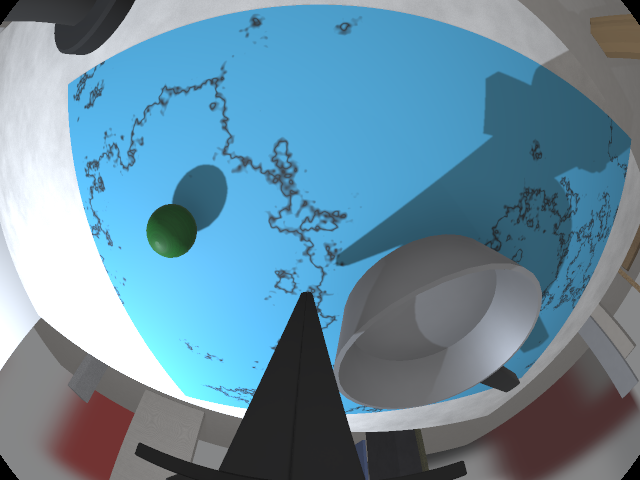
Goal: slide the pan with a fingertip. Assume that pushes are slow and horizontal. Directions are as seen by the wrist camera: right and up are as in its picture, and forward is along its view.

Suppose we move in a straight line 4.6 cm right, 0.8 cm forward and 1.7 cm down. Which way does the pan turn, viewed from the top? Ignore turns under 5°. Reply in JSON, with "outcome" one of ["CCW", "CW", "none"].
{"outcome": "none"}

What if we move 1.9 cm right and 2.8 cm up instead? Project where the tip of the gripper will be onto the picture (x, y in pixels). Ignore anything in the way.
(338, 250)

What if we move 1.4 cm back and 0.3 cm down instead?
(305, 307)

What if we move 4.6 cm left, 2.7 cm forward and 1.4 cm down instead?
(248, 304)
